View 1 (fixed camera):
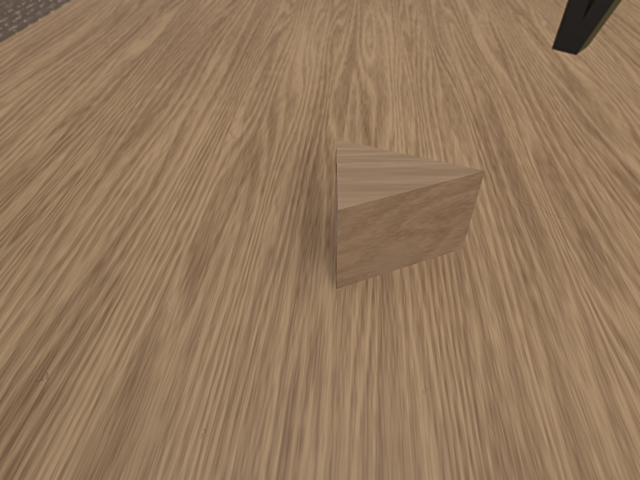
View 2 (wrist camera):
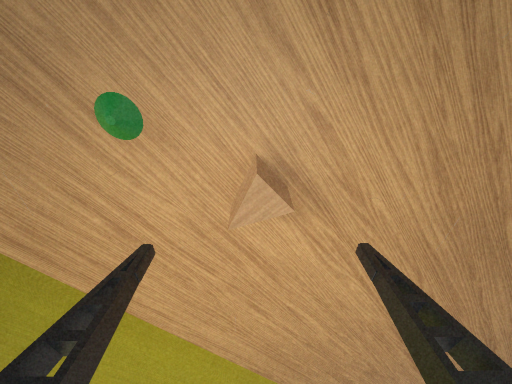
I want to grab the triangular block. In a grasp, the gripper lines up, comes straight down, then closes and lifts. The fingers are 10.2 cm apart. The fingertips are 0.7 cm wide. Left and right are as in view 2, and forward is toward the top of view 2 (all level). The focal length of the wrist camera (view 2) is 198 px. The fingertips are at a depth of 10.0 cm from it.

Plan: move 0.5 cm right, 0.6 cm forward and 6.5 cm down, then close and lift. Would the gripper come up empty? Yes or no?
Yes

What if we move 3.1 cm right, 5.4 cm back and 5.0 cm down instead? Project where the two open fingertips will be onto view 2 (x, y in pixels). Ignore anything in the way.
[232, 248] and [350, 247]

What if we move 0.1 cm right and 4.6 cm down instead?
[183, 198] and [328, 198]

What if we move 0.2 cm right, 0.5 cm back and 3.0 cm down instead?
[178, 218] and [336, 217]

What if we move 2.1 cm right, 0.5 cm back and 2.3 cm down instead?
[207, 224] and [371, 224]
